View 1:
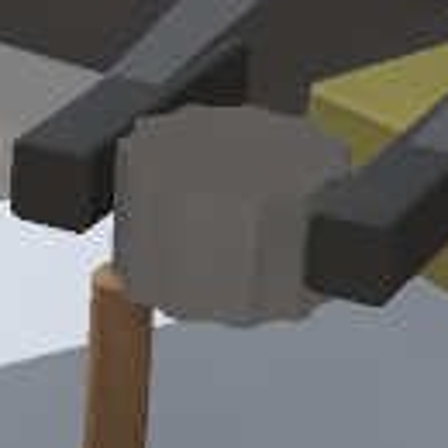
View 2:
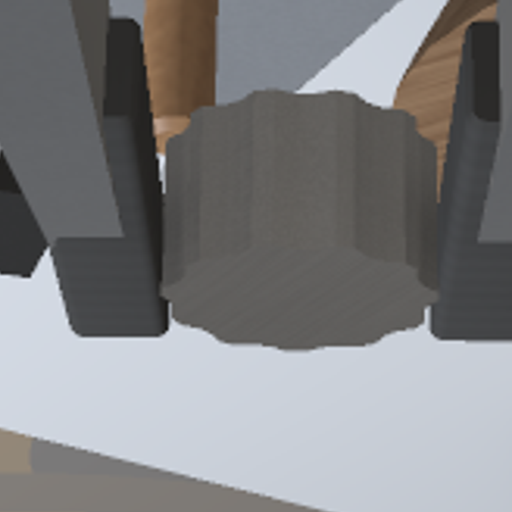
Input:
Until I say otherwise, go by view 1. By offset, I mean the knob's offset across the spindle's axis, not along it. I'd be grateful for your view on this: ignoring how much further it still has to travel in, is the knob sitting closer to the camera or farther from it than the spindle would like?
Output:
closer
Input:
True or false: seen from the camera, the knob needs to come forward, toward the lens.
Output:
False
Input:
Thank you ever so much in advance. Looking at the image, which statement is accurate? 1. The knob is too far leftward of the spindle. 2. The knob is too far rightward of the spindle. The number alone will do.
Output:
2
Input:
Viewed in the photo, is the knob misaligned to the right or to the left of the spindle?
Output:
Right
